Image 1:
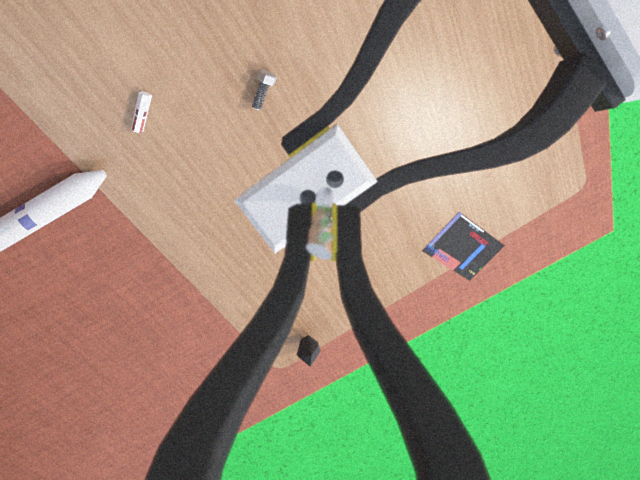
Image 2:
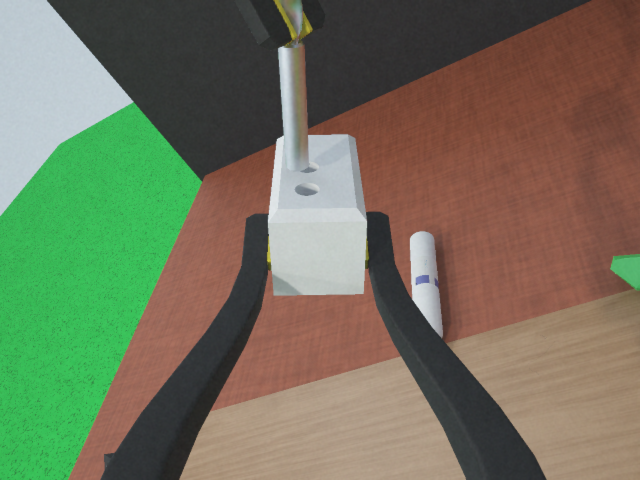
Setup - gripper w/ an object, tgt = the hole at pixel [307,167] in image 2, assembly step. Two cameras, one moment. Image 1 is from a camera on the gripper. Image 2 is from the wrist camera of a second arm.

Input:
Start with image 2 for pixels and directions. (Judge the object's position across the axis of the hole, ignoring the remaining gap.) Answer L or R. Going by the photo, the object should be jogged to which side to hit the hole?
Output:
R
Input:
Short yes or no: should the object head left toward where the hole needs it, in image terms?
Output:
No
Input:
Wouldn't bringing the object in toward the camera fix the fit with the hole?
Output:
No
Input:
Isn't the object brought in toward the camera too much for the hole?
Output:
Yes
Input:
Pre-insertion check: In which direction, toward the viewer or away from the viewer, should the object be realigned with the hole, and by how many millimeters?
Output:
Away from the viewer, 5 mm
